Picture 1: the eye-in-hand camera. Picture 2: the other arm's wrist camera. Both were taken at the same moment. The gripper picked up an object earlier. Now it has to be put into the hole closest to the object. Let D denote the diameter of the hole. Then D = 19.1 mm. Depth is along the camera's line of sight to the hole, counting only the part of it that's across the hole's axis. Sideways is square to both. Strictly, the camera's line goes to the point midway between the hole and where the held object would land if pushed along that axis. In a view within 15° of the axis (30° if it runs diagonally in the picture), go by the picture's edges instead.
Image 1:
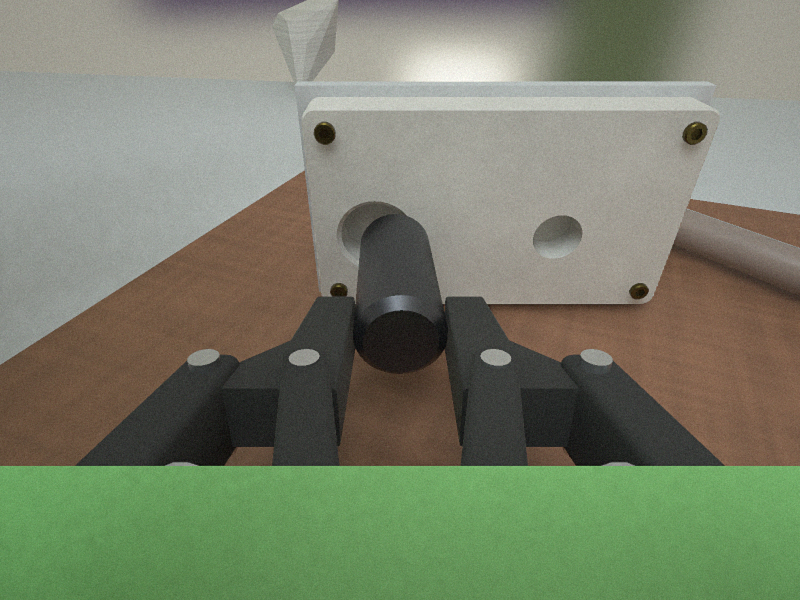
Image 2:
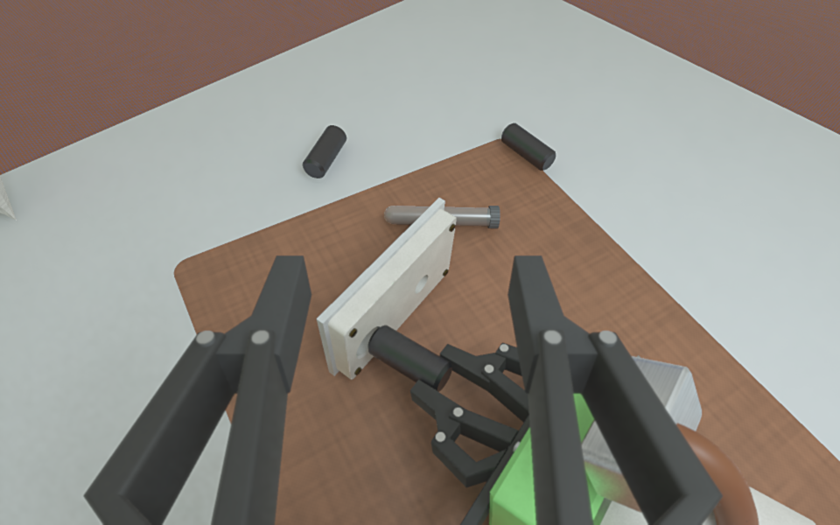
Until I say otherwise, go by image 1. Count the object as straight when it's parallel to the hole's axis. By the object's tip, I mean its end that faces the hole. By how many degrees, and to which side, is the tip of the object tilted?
2° to the left
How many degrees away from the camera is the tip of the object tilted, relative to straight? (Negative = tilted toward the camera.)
5°
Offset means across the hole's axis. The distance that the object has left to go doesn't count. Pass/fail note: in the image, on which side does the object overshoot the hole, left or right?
Right
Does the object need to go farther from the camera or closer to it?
Closer to the camera, by 1.1 mm.
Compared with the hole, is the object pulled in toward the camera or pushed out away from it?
Pushed out
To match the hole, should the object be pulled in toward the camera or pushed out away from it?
Pulled in
